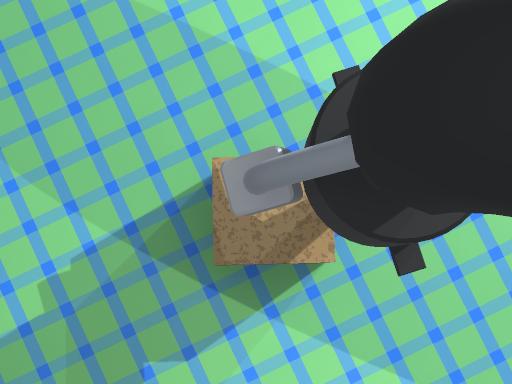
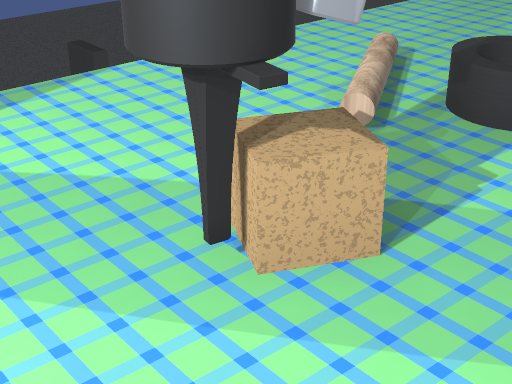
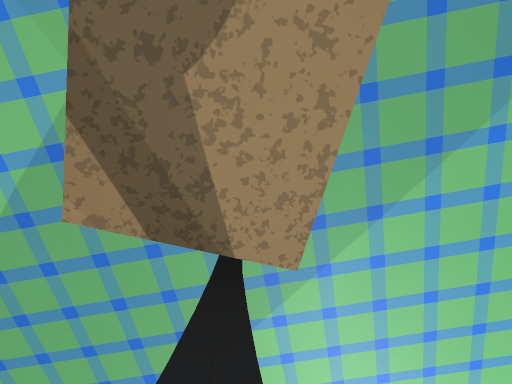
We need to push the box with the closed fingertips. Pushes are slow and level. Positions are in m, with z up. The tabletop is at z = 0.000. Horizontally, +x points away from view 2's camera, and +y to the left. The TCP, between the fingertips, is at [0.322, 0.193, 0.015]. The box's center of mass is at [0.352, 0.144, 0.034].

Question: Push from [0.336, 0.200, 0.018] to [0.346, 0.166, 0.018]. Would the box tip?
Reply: No.
